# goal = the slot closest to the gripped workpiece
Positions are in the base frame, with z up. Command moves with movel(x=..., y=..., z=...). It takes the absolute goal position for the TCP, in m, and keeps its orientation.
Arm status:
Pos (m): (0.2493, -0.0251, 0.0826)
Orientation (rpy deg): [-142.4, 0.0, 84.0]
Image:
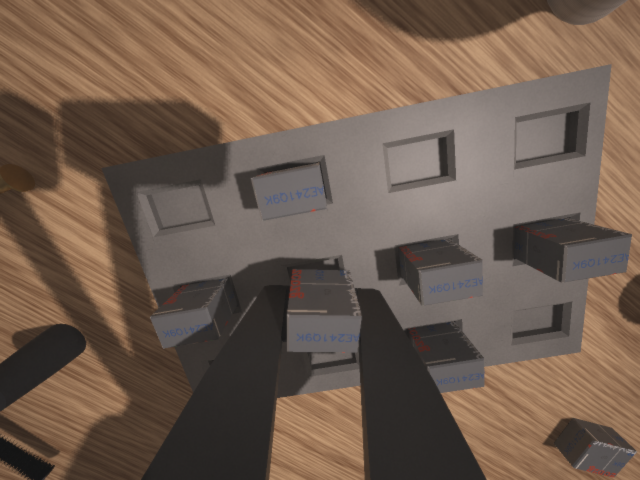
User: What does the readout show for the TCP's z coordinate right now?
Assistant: 0.0826

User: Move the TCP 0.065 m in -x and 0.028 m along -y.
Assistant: movel(x=0.1843, y=-0.0531, z=0.0826)

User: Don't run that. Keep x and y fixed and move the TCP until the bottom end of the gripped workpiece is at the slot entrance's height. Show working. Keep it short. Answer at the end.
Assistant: Now at (0.2493, -0.0251, 0.0826)
Move by (0.0000, 0.0000, -0.0113)
x: 0.2493 + 0.0000 = 0.2493
y: -0.0251 + 0.0000 = -0.0251
z: 0.0826 - 0.0113 = 0.0713
=> movel(x=0.2493, y=-0.0251, z=0.0713)
